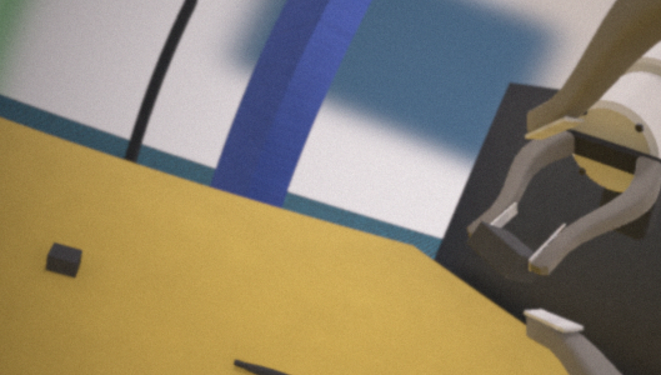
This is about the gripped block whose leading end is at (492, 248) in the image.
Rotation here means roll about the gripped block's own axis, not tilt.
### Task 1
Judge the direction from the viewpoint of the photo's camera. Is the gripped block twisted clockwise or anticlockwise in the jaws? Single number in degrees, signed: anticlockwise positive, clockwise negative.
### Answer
-12
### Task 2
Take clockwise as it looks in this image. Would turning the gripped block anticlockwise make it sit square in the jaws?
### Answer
Yes
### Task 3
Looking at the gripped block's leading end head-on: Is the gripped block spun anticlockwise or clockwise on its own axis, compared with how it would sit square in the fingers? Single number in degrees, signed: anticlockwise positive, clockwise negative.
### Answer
-12
